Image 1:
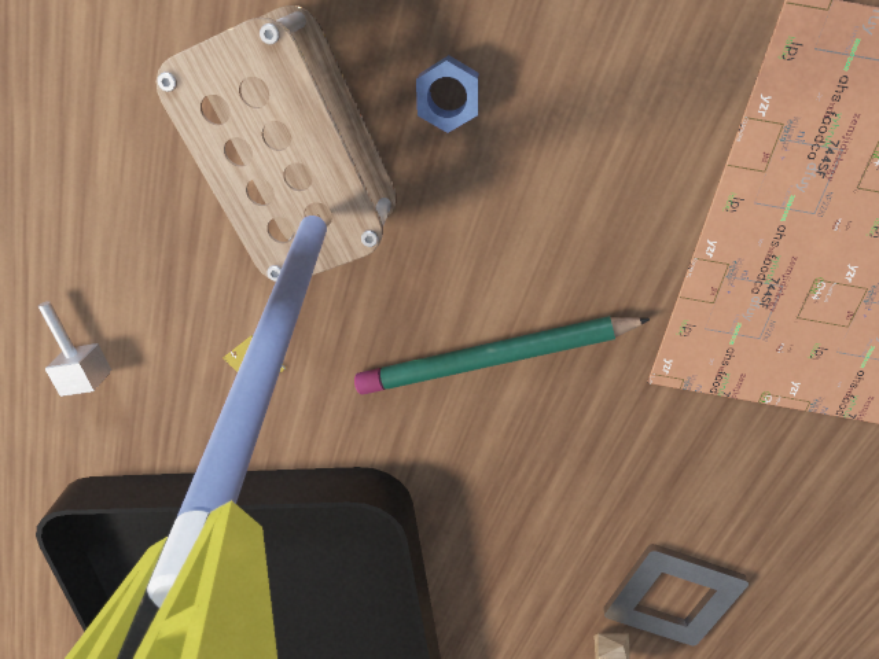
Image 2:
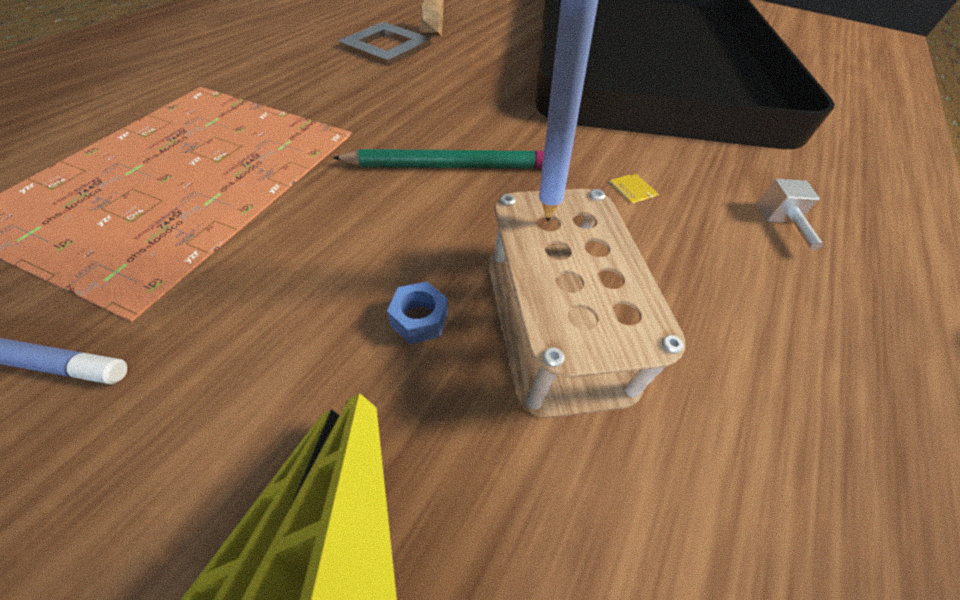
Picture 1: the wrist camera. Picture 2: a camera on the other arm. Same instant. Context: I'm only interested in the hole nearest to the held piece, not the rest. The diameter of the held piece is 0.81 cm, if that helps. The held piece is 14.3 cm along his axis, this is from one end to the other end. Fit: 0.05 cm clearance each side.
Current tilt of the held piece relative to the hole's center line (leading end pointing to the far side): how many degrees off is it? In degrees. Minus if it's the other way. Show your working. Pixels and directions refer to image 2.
If it were straight, the held piece would be seen about 49° from end-on
It's seen about 51° from end-on
Its rear end leans 51 - 49 = 2° to the far side, so its leading end points to the near side
Answer: -2
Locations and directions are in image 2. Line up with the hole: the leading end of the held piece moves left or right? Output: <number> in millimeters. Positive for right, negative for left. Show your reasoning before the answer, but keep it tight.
Leading end at (547, 220), hole at (548, 222)
Gap along the axis ≈ 1.2 mm
Pushed straight in, it lands at (547, 223)
Its miss has a component of 1.0 px left
Scale that way ≈ 2.85 px/mm
Offset = 1.0 / 2.85 = 0.4 mm
Answer: 0.4
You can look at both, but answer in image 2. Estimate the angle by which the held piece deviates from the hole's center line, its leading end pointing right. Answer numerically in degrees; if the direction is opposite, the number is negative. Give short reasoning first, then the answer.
Leading end at (547, 220)
50 mm back along its center line: (570, 65)
If it were straight, that would be at (586, 69)
The difference has a component of 17.0 px left
At about 4.02 px/mm, that's 17.0 / 4.02 = 4.2 mm
Its rear end leans asin(4.2 / 50) = 5° that way, so its leading end points right
Answer: 5
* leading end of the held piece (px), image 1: (318, 215)
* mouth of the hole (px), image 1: (318, 216)
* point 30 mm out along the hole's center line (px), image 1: (293, 254)
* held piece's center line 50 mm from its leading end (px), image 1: (289, 291)
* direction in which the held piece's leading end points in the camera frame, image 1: [0.00, -0.52, 0.86]
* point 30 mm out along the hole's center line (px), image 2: (568, 145)
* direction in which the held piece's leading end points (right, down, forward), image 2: [0.03, 0.63, 0.77]
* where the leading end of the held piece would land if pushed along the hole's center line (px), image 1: (319, 214)
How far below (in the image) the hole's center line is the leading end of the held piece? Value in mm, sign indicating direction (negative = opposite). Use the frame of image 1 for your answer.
-0.7
